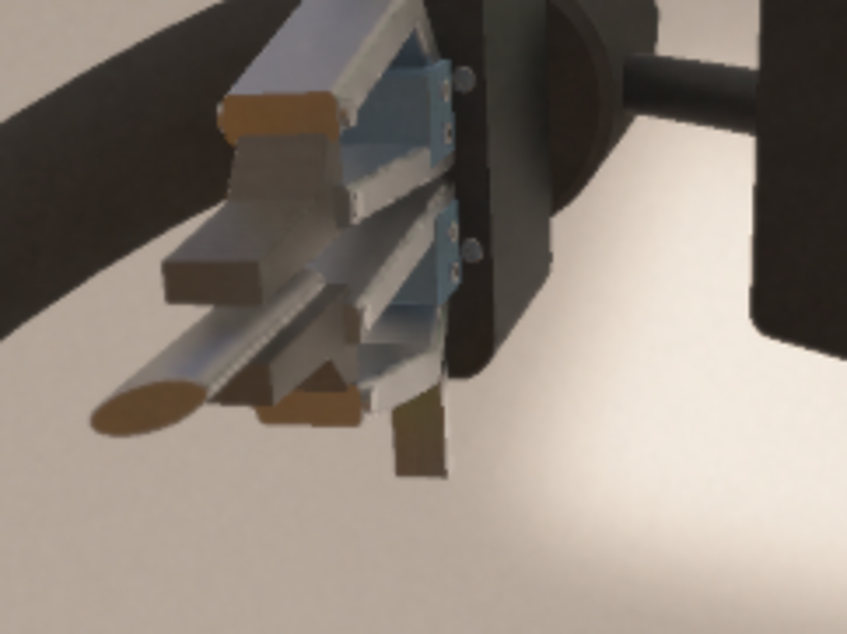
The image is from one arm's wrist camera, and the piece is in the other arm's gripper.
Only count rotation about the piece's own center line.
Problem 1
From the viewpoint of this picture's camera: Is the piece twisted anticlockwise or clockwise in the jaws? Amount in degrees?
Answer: anticlockwise, 18 degrees

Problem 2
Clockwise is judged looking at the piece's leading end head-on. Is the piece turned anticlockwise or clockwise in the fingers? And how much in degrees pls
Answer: anticlockwise, 18 degrees

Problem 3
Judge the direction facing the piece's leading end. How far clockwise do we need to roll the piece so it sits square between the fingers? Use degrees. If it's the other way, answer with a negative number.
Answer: 18
